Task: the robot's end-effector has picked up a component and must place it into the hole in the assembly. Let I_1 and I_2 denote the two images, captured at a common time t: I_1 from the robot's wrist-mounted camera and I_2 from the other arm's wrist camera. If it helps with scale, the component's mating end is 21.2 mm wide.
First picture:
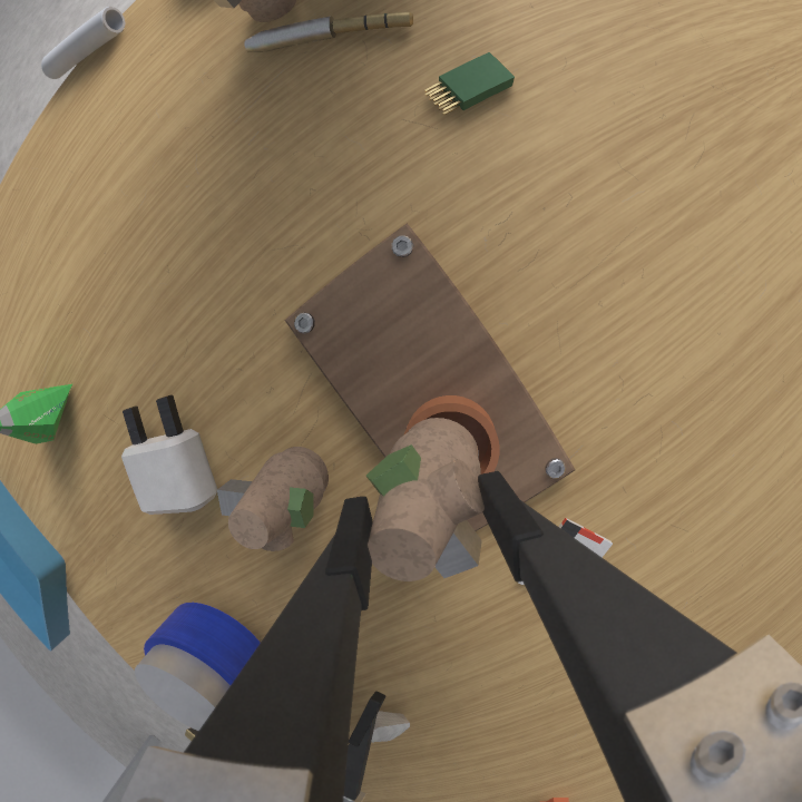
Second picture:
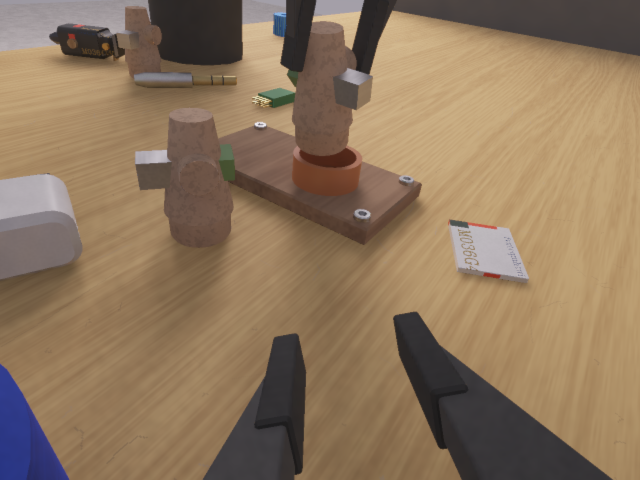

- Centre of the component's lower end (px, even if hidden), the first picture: (440, 452)
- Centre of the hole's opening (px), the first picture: (450, 451)
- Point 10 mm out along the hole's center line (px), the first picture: (449, 464)
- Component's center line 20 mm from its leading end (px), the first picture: (425, 491)
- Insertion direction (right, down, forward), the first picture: [0.14, -0.22, 0.97]
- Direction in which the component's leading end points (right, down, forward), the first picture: [0.25, -0.33, 0.91]
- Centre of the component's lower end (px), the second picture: (321, 141)
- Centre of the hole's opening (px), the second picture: (328, 154)
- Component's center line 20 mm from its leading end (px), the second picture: (322, 94)
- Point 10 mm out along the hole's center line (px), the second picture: (330, 131)
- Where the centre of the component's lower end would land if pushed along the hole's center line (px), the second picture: (320, 153)
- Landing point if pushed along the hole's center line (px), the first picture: (440, 446)
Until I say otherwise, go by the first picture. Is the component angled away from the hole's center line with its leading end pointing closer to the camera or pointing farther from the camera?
Closer
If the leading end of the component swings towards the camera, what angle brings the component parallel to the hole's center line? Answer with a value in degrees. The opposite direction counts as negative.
-7
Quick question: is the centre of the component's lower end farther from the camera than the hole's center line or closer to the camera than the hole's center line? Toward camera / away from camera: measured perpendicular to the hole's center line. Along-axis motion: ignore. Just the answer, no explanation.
Closer
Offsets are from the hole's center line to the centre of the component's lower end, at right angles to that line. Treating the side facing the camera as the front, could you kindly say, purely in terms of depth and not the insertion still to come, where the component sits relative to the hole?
In front of it
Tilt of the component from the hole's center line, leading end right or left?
Right
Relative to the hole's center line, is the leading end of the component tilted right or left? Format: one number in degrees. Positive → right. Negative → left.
7
